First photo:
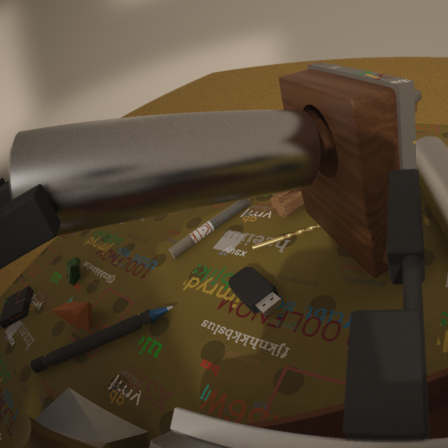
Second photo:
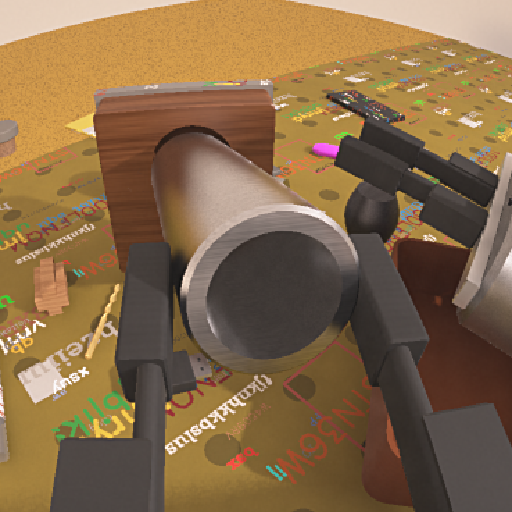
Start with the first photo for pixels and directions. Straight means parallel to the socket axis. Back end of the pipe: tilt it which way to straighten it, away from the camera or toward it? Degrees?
Away from the camera, 14°
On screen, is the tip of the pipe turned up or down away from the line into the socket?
down
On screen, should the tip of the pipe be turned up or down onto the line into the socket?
up
